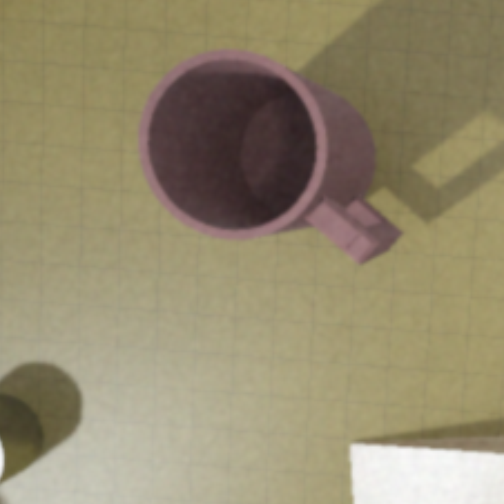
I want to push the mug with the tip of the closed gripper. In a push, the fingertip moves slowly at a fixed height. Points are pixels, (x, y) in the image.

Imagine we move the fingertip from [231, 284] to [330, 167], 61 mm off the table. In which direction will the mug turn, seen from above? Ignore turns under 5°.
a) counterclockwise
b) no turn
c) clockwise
a
